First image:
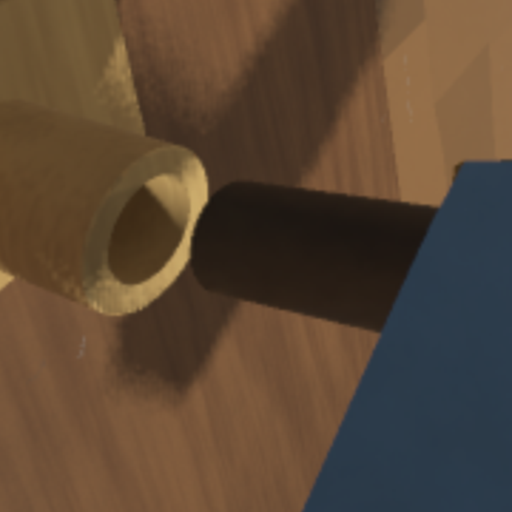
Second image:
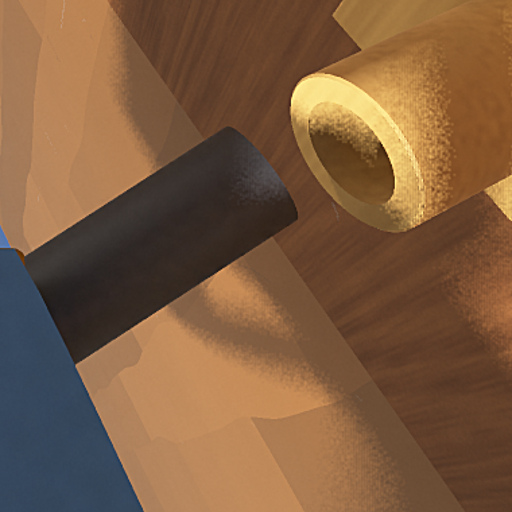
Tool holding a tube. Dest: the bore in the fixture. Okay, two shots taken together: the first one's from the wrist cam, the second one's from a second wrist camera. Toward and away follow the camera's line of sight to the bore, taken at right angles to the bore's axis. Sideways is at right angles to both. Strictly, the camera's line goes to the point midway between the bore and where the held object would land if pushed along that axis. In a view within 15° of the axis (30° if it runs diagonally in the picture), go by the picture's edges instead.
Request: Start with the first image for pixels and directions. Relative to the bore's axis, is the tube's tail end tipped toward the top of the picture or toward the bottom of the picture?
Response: Up

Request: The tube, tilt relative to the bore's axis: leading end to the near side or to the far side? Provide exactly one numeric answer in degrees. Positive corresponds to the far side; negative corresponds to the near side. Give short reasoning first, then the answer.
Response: If it were straight, the tube would be seen about 56° from end-on
It's seen about 43° from end-on
Its tail end leans 56 - 43 = 13° to the near side, so its leading end points to the far side
Answer: +13

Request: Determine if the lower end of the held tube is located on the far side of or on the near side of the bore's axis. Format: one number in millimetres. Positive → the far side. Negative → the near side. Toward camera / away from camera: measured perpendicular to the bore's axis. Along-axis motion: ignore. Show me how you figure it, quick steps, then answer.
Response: The first image: leading end at [234, 236], bore at [151, 229]
The second image: leading end at [259, 172], bore at [348, 153]
Let g be the gap along the axis, d the offset away from the first image's camera, and s the offset downward in the first image
s ≈ -2.6 mm
In the first image it looks 10.6 mm out along the axis: 0.78 g + 0.62 d + 0.01 s = 10.6
In the second image it looks 11.0 mm out along the axis: 0.85 g - 0.36 d - 0.38 s = 11.0
Solving: g = 12.4 mm, d = 1.5 mm
Answer: +1.5
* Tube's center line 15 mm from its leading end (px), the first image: [313, 251]
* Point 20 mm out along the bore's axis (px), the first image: [265, 269]
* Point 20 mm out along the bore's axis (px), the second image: [225, 214]
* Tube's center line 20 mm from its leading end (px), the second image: [135, 253]
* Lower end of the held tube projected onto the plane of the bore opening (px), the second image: [333, 136]
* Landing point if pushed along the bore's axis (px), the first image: [165, 213]

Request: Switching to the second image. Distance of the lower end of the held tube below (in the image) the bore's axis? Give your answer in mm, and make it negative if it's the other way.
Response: -2.8
